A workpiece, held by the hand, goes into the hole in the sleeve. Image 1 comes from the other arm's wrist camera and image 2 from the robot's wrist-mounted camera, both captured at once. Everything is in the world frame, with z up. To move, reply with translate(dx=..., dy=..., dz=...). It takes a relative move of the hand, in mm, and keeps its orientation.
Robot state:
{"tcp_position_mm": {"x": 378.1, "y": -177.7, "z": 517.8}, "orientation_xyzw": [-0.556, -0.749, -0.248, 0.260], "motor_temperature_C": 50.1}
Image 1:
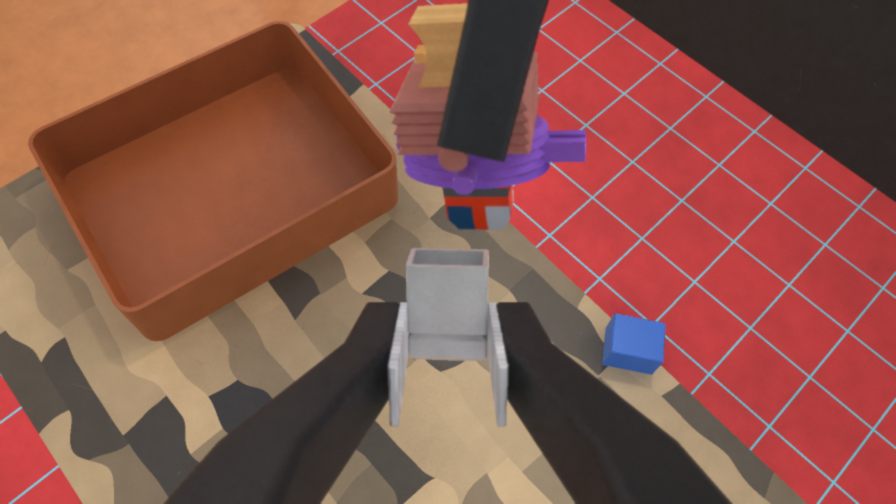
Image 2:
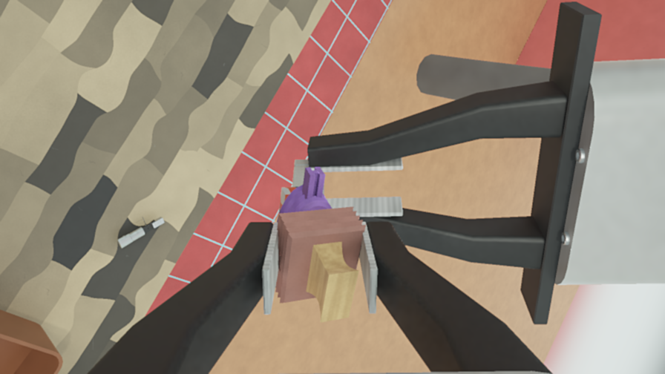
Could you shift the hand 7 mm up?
translate(dx=0.0, dy=0.0, dz=7.0)
